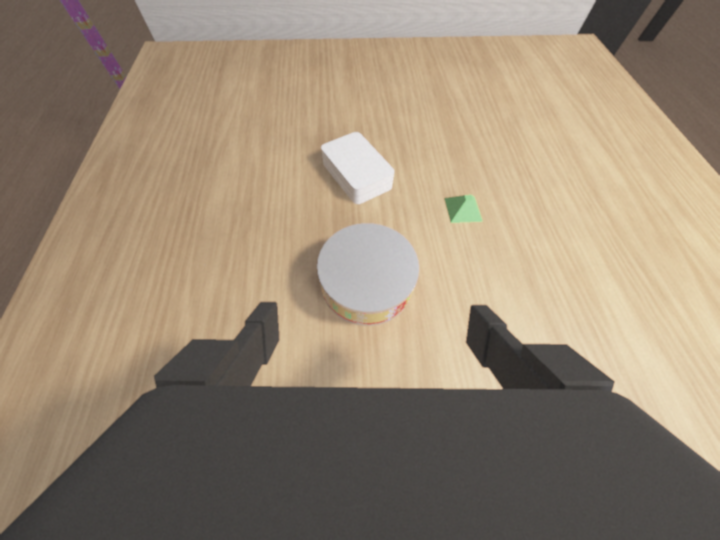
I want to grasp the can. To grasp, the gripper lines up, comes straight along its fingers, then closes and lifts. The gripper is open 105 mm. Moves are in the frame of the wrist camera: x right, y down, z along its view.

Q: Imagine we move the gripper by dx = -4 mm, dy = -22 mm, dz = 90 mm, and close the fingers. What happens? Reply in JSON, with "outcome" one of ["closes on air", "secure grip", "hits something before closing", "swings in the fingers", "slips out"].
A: {"outcome": "secure grip"}

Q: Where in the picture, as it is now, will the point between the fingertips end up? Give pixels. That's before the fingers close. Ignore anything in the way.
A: [364, 278]
